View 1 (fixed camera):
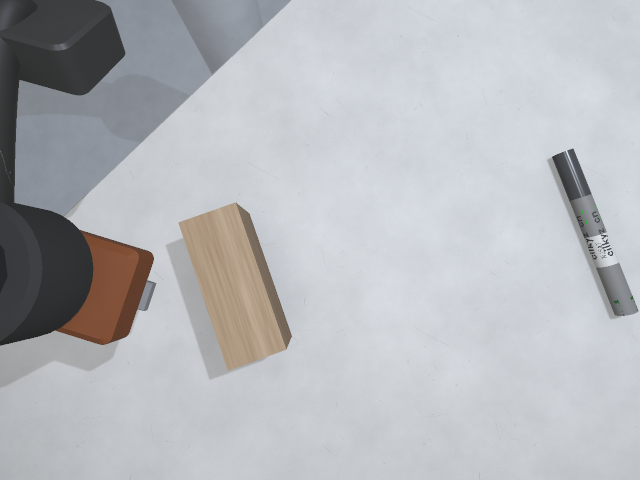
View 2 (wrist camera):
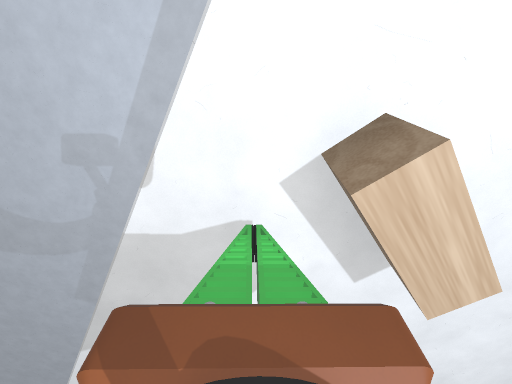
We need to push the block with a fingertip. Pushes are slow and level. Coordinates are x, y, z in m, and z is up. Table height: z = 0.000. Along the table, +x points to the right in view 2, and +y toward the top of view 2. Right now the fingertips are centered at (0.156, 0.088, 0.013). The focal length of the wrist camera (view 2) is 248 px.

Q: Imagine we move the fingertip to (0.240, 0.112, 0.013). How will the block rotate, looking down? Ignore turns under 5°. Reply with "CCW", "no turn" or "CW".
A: CW

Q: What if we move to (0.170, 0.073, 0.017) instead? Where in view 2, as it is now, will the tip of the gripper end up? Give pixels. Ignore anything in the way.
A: (274, 249)

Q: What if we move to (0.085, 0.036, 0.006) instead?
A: (164, 278)

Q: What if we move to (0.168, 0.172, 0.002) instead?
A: (274, 93)
